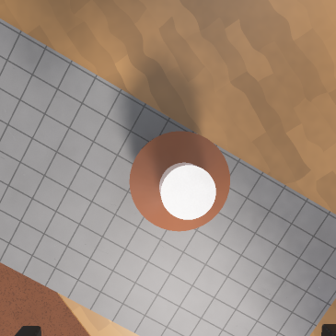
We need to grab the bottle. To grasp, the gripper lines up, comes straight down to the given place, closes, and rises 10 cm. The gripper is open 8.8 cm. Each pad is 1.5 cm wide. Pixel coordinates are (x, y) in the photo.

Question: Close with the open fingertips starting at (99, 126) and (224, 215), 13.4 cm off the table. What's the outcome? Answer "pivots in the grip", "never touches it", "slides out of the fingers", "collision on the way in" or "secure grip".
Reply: secure grip
